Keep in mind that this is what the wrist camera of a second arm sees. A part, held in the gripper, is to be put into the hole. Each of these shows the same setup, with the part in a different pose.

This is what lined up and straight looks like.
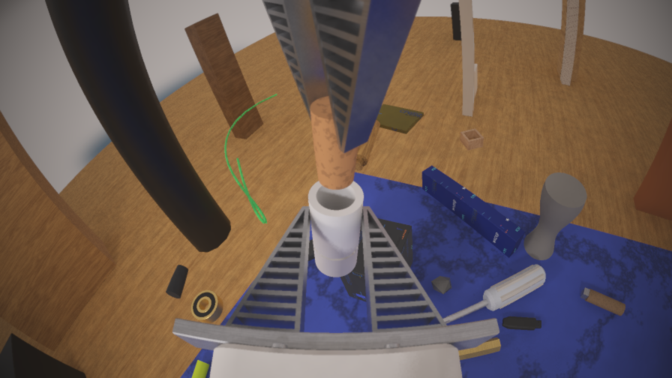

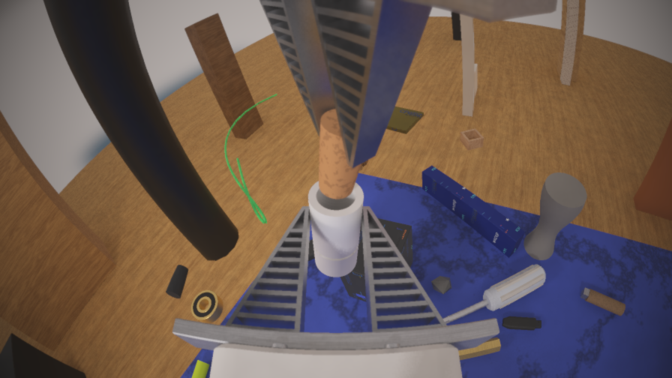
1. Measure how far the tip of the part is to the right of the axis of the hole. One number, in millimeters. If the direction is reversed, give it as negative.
0.1
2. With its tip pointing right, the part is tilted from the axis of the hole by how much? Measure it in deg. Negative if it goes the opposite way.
-6
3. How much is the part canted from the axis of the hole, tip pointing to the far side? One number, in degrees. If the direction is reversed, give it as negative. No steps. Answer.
3
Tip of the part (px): (336, 185)
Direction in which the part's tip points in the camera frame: [-0.11, 0.66, 0.74]

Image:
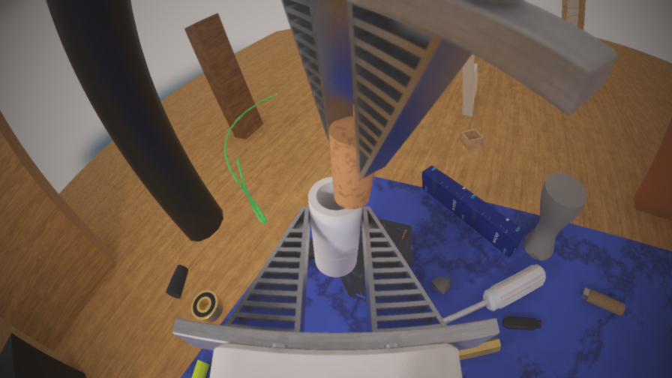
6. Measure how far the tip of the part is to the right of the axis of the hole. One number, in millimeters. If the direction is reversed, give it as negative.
6.5
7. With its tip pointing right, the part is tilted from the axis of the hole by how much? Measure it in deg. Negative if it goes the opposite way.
0
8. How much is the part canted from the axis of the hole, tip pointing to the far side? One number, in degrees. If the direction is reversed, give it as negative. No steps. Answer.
1
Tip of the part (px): (351, 195)
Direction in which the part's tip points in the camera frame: [0.01, 0.70, 0.72]

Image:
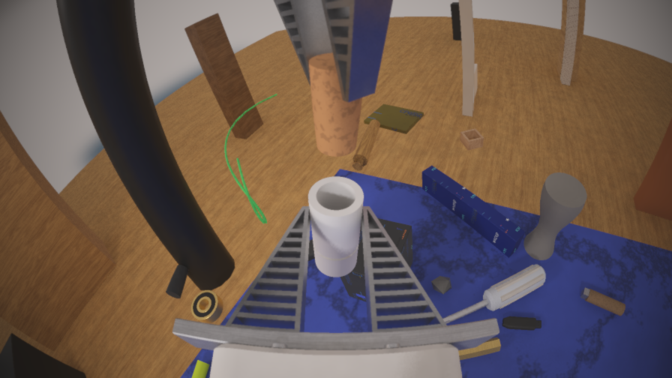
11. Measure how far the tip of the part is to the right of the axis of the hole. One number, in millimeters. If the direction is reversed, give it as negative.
0.2
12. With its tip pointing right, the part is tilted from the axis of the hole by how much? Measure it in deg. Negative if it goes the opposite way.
0
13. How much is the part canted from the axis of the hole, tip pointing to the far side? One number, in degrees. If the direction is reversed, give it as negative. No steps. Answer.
0
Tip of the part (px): (336, 144)
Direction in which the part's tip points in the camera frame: [0.00, 0.71, 0.71]

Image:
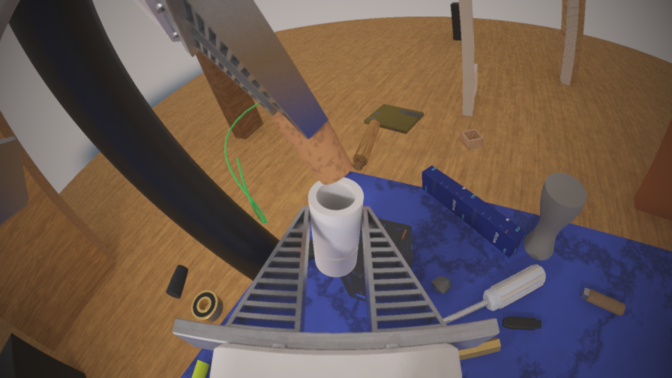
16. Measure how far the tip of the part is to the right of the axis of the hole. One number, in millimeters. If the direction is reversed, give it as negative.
0.1
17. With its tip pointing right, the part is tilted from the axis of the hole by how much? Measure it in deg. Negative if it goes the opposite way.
30
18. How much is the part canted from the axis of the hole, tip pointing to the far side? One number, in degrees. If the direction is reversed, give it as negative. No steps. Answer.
-12
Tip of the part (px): (336, 172)
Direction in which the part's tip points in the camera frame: [0.50, 0.73, 0.48]

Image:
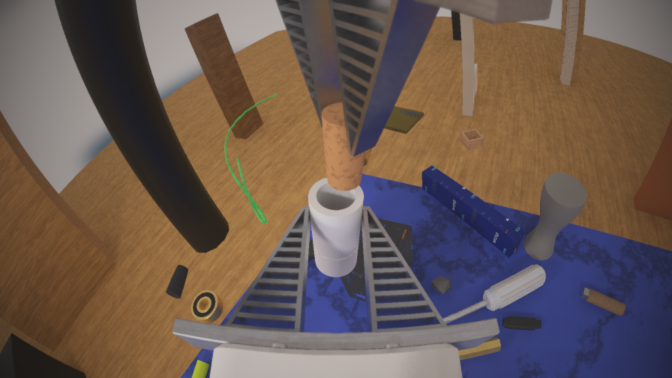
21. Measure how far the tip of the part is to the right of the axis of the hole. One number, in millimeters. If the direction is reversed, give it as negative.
3.3
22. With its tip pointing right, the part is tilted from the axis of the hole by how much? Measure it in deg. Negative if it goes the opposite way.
0
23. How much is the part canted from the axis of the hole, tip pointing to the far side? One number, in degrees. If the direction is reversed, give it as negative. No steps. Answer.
0
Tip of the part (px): (344, 179)
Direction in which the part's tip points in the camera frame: [0.00, 0.71, 0.71]

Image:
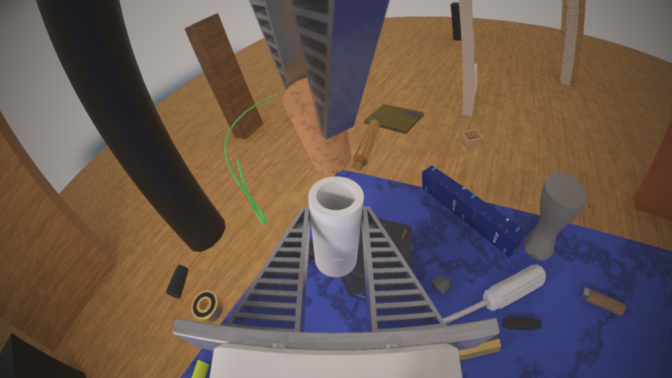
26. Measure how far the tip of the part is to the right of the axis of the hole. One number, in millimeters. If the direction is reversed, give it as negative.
-1.4
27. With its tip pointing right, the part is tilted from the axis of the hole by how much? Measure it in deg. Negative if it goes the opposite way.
11
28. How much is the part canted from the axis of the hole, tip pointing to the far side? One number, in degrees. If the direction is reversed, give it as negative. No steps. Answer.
13
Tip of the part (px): (332, 158)
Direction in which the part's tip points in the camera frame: [0.19, 0.53, 0.83]

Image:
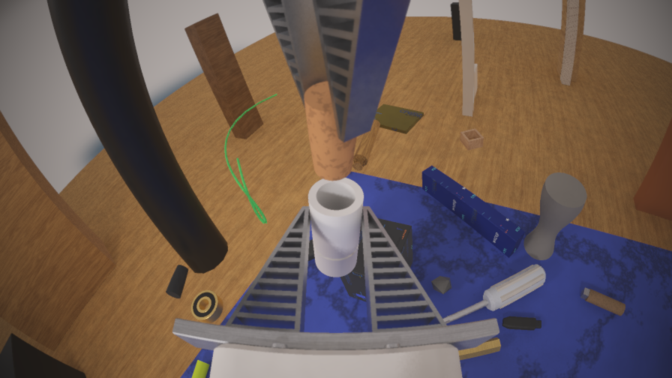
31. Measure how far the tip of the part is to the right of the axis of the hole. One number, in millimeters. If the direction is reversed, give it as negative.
-1.2
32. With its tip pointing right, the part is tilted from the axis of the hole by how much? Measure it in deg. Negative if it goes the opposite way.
0
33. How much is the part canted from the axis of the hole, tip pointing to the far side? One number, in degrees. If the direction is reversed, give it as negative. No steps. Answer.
8
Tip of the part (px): (332, 166)
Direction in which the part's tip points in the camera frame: [-0.01, 0.61, 0.79]
